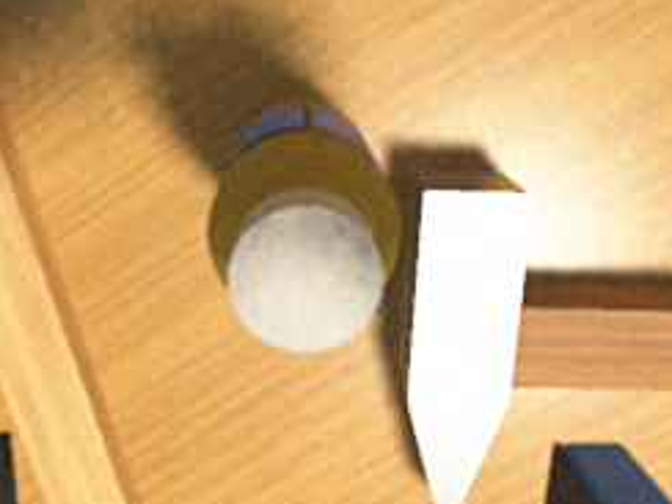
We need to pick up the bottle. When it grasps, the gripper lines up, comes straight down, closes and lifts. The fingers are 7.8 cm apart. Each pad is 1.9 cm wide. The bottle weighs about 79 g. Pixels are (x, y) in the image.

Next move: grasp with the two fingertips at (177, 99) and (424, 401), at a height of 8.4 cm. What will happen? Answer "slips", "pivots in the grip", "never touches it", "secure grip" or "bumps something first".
secure grip
